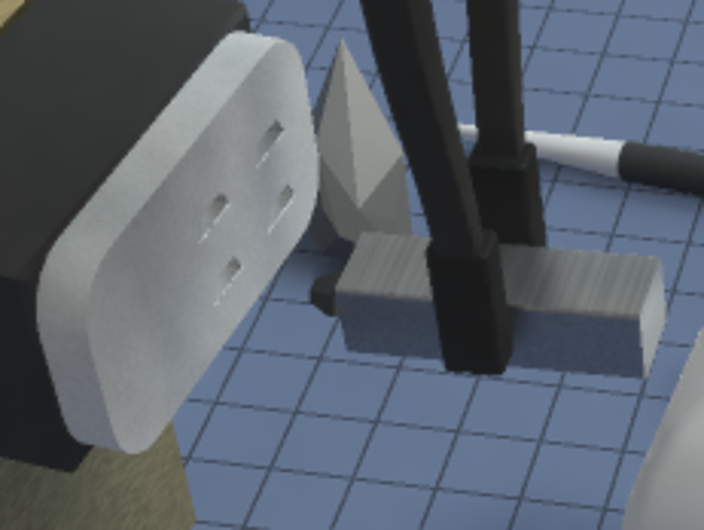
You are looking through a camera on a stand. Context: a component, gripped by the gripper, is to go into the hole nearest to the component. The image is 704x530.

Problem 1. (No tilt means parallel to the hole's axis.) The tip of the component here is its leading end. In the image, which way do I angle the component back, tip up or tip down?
Tip up
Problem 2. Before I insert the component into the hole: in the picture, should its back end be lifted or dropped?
Dropped
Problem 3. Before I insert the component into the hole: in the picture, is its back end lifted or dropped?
Lifted
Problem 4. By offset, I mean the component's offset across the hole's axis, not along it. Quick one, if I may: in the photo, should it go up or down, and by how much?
Down, 1.2 mm
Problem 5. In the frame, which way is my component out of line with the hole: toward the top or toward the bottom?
top
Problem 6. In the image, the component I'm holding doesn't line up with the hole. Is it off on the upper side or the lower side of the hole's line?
upper
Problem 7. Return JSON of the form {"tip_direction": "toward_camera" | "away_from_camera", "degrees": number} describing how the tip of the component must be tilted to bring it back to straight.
{"tip_direction": "away_from_camera", "degrees": 4}
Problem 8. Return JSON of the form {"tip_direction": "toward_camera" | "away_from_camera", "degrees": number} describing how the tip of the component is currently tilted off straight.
{"tip_direction": "toward_camera", "degrees": 4}
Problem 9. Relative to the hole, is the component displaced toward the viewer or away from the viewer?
Away from the viewer
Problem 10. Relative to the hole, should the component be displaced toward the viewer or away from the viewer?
Toward the viewer
